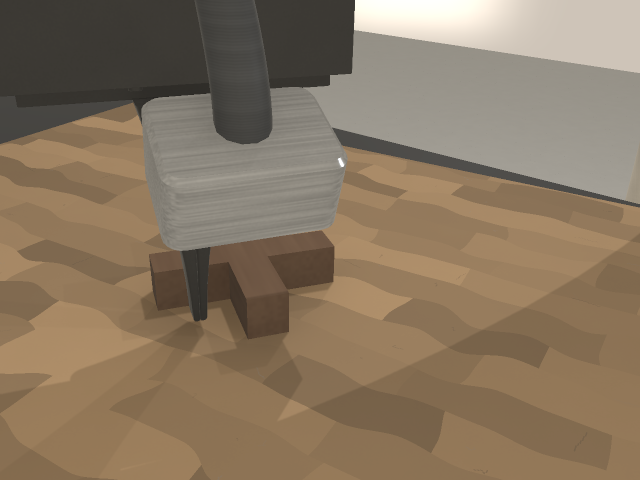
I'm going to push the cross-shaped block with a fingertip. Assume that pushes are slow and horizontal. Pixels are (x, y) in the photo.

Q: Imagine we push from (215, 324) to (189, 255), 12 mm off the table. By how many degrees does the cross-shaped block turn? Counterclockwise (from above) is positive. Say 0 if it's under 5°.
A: -36
